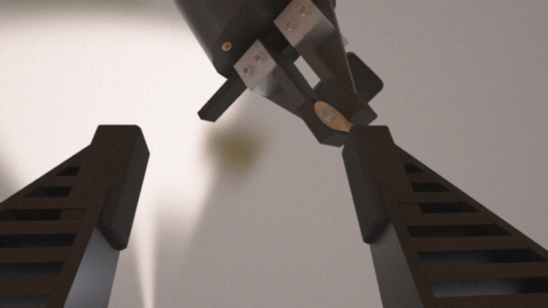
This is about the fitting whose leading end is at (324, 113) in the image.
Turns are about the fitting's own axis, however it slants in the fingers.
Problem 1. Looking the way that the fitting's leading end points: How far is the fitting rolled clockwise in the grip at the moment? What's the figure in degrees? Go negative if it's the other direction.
+8
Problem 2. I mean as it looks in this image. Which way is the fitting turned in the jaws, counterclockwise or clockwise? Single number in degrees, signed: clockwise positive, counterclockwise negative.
-8
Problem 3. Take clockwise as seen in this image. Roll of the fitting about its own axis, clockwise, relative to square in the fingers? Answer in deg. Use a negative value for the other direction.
-8
